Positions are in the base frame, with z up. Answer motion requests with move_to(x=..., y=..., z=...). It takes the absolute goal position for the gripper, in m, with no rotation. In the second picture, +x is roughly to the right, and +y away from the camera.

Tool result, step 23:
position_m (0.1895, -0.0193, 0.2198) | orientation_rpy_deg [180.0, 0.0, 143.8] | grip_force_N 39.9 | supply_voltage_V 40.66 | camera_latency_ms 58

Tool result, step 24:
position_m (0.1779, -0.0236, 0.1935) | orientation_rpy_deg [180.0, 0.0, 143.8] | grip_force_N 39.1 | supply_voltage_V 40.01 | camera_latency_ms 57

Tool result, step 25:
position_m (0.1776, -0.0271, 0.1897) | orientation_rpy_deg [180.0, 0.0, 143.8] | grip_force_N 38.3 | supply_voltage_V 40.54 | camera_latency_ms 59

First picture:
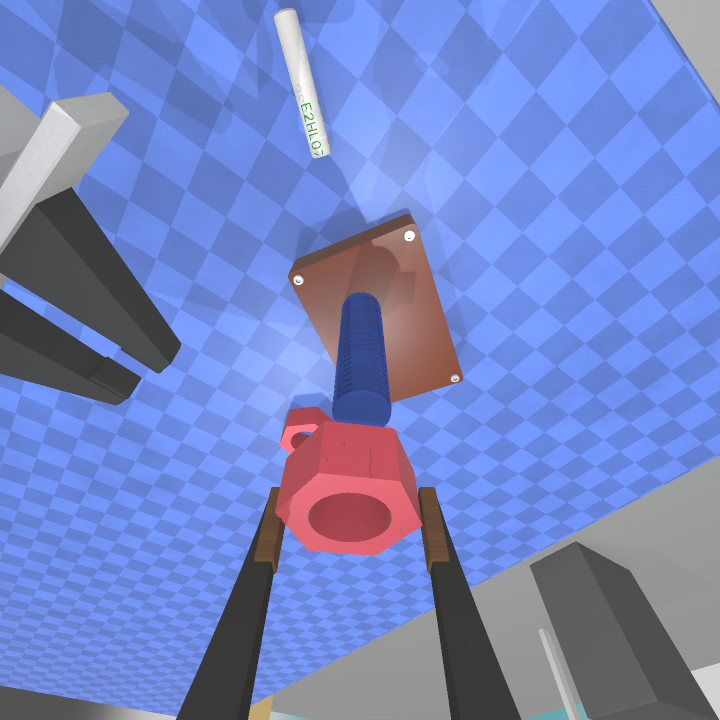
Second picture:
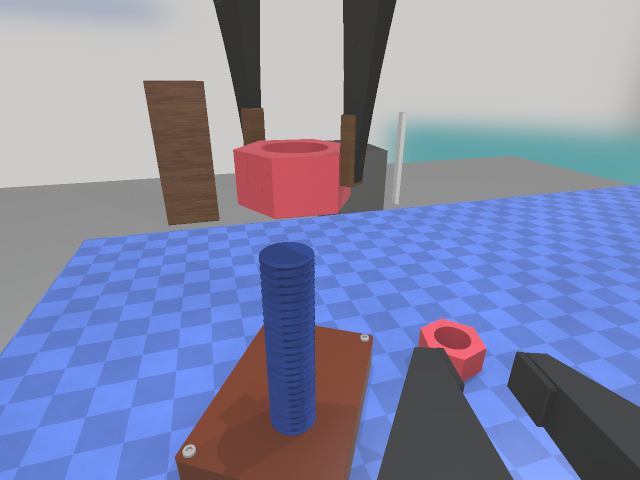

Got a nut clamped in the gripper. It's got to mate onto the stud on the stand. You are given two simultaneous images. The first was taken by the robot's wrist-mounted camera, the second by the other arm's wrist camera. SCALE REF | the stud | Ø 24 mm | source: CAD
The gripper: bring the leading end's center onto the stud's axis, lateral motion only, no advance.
move_to(x=0.1731, y=-0.0269, z=0.1897)
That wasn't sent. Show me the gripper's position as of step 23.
(0.1895, -0.0193, 0.2198)
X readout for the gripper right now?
0.1776 m
